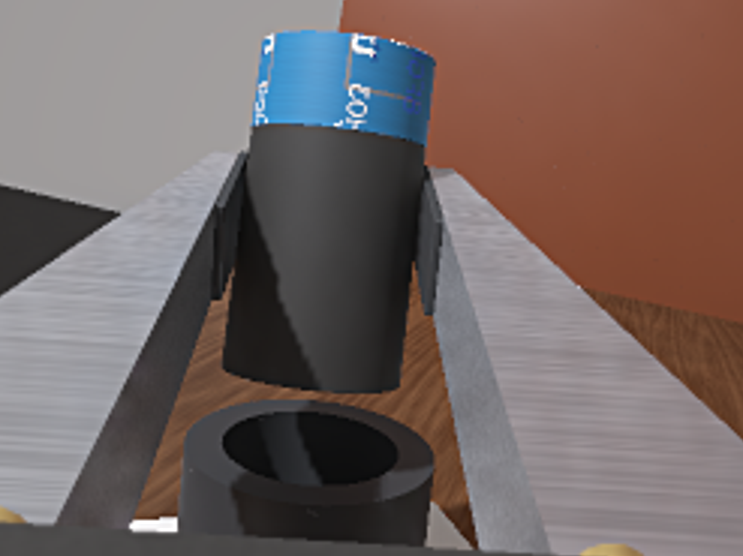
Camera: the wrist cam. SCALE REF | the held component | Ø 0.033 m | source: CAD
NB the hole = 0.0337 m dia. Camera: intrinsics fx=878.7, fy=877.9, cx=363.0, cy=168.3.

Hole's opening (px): (310, 445)
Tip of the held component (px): (310, 376)
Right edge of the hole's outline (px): (398, 452)
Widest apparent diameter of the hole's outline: 177 px
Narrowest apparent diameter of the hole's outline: 73 px
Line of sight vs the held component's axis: 81°
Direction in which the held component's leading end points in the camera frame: [-0.12, 0.99, -0.08]
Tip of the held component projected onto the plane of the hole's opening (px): (303, 453)
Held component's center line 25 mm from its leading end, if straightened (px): (323, 243)
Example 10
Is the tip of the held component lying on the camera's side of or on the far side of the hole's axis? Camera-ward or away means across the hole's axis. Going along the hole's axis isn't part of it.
Camera's side
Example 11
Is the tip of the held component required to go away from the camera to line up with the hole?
Yes
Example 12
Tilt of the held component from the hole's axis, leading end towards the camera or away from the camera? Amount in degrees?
10° towards
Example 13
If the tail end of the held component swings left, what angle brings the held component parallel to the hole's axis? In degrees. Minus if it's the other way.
1
